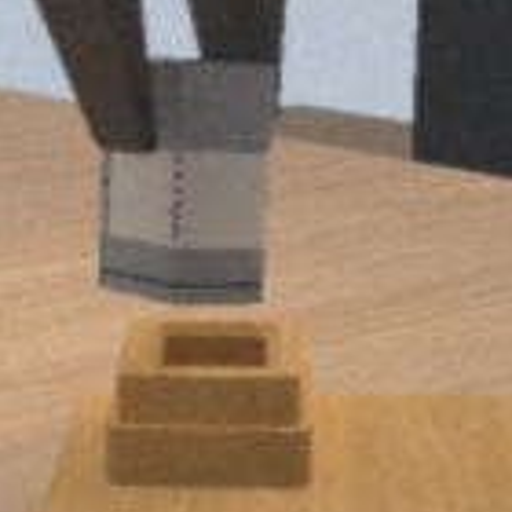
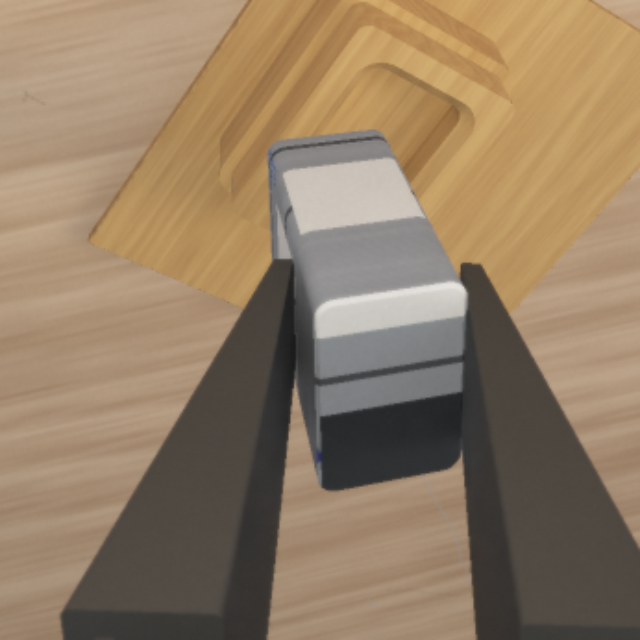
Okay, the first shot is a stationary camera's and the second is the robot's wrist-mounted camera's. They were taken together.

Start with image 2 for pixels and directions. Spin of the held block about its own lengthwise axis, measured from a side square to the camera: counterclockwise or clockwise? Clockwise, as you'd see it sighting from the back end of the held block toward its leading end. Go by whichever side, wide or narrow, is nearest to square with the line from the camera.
Clockwise

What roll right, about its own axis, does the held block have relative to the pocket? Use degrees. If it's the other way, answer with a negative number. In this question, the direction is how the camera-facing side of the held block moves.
-33.7

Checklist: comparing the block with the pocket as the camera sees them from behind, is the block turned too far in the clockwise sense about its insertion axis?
No

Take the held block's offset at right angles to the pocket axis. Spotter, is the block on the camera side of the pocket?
No

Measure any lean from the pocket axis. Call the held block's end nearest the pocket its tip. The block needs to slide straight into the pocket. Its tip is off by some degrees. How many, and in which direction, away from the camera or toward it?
3.9 degrees, away from the camera.

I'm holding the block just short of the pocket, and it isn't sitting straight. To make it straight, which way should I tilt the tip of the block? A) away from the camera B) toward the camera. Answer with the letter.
B

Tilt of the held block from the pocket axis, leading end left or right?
Left

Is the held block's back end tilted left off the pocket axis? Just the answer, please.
No

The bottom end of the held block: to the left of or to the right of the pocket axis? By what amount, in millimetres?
Left, 8.4 mm

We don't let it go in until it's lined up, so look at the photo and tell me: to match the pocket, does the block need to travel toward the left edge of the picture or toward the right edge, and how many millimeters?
Toward the right edge, 8.4 mm
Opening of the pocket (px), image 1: (213, 344)
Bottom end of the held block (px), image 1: (178, 295)
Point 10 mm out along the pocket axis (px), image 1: (213, 286)
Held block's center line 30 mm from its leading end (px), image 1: (187, 108)
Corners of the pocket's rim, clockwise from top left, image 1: (164, 323), (268, 325), (266, 367), (154, 365)
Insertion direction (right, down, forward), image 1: [-0.01, 0.92, 0.39]
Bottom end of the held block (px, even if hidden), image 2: (328, 213)
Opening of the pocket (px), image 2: (372, 159)
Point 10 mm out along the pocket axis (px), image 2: (381, 197)
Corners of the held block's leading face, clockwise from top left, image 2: (269, 142), (382, 129), (381, 278), (275, 293)
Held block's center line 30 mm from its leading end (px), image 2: (376, 347)
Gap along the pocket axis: 9.9 mm
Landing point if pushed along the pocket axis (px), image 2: (322, 174)
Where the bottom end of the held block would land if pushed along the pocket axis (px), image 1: (178, 353)
